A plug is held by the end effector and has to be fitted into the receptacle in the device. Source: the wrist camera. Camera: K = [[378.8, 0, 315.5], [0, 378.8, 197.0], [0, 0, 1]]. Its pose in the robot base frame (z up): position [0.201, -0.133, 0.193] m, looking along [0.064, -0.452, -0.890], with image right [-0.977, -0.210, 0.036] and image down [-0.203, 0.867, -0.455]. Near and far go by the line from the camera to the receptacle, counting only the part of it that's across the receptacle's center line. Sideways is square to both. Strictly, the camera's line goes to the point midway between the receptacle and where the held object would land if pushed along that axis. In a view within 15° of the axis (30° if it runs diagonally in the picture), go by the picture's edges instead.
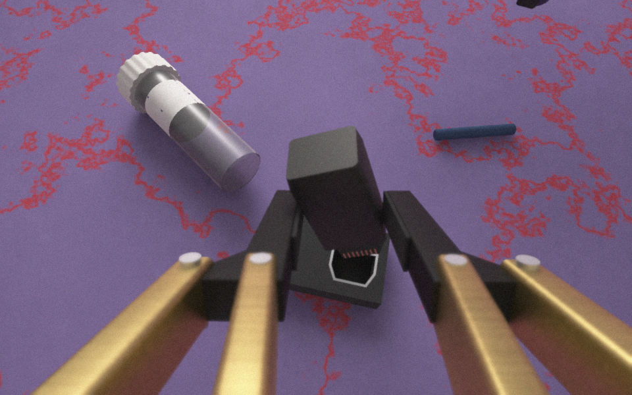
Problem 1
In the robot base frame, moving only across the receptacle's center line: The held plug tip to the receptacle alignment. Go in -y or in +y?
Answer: -y
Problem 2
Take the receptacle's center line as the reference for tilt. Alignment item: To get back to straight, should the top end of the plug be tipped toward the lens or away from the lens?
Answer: The top end should be tipped 3° toward the lens.
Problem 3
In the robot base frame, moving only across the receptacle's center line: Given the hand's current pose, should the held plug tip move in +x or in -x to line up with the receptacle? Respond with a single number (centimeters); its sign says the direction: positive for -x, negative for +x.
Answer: 0.15
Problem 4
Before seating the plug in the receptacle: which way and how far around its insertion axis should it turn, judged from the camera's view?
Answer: clockwise 12°
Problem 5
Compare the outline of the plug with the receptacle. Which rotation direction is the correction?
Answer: Clockwise
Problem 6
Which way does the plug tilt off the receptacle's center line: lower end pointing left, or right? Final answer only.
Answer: right
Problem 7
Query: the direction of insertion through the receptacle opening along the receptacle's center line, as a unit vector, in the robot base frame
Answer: [0.00, 0.00, -1.00]
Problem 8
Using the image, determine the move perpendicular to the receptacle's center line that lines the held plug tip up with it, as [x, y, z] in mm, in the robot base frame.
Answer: [-1.5, -1.3, 0.0]
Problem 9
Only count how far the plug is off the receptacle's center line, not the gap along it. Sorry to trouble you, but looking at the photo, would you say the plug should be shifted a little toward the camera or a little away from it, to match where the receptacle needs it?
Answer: away
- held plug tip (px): (360, 240)
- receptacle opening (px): (352, 266)
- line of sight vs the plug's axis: 34 degrees
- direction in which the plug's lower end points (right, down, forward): [0.32, 0.60, 0.73]
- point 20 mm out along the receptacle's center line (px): (358, 253)
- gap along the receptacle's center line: 3.83 cm
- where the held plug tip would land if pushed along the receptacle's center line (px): (349, 268)
